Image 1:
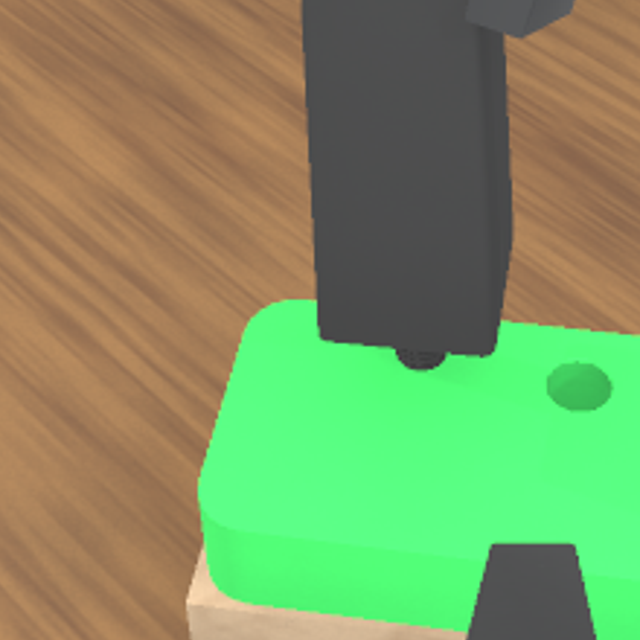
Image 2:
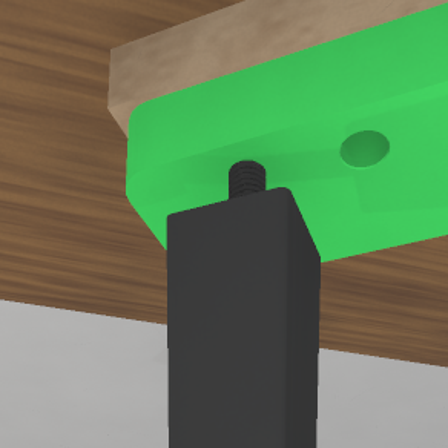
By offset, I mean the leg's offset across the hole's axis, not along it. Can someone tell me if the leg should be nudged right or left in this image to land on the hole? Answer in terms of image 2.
It should be nudged right.

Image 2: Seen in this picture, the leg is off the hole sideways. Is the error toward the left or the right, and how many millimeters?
Toward the left, 23.6 mm

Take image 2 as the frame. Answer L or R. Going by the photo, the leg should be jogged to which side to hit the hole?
R

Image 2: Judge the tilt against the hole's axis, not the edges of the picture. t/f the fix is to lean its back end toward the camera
true

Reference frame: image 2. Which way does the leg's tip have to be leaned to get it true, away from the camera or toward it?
Away

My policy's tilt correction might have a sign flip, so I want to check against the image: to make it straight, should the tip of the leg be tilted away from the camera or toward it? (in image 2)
The tip should be tilted away from the camera.

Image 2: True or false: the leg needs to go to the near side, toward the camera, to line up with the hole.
True
